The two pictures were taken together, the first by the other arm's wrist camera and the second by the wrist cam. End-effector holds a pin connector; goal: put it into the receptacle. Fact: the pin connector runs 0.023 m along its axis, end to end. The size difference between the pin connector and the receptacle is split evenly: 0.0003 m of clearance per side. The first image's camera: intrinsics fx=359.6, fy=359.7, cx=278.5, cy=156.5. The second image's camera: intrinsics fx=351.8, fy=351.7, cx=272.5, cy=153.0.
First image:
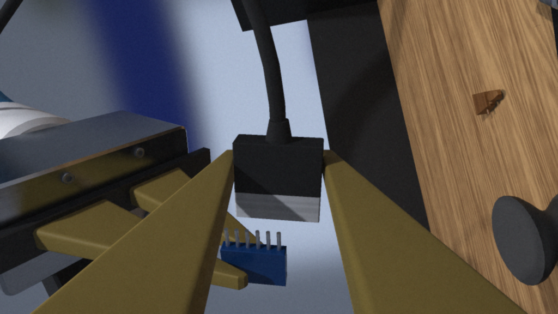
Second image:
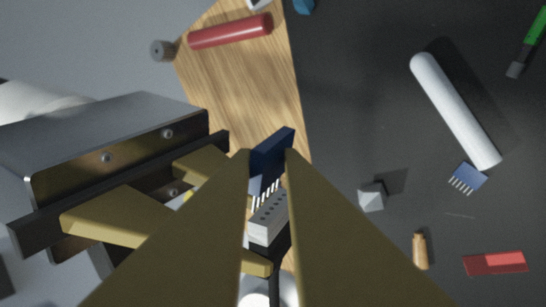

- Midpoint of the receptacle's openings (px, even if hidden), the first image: (278, 212)
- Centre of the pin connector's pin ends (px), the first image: (252, 231)
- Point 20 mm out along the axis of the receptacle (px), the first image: (278, 264)
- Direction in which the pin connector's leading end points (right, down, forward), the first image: [-0.02, -0.86, -0.51]
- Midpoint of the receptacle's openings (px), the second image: (273, 205)
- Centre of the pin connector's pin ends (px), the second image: (266, 198)
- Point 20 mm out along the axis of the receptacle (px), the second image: (274, 156)
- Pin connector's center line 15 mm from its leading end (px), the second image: (271, 159)
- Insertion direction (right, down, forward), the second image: [0.00, 0.91, 0.42]
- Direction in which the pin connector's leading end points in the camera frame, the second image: [-0.13, 0.87, 0.47]
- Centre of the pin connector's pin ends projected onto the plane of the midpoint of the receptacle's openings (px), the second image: (266, 219)
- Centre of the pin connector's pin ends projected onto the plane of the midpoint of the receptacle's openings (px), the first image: (251, 208)
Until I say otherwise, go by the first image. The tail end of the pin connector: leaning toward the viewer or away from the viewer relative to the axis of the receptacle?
Away
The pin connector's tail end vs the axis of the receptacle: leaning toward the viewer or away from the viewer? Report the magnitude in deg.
8° away
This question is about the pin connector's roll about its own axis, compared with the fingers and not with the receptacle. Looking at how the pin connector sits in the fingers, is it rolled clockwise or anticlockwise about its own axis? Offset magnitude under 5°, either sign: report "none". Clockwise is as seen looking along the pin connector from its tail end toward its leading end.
Clockwise
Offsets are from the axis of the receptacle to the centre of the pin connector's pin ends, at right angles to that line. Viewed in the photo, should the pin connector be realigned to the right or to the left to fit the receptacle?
Right
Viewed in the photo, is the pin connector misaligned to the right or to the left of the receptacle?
Left
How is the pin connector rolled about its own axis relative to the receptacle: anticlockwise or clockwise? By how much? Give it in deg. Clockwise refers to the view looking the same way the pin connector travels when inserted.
0°
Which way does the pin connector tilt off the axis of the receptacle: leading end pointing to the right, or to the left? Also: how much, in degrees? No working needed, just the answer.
2° left
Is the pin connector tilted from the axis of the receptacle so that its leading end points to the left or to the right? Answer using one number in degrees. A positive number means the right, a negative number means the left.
-2
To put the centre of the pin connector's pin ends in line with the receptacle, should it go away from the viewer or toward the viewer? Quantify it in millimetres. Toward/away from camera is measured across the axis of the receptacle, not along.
2.9 mm toward
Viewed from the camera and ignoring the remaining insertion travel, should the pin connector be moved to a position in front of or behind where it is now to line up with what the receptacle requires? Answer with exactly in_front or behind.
in_front
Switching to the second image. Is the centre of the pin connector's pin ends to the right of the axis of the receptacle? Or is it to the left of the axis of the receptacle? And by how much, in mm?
2.7 mm left
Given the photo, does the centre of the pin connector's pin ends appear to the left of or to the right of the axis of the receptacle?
Left
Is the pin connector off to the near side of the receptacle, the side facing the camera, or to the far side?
near
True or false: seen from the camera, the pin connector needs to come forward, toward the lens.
False
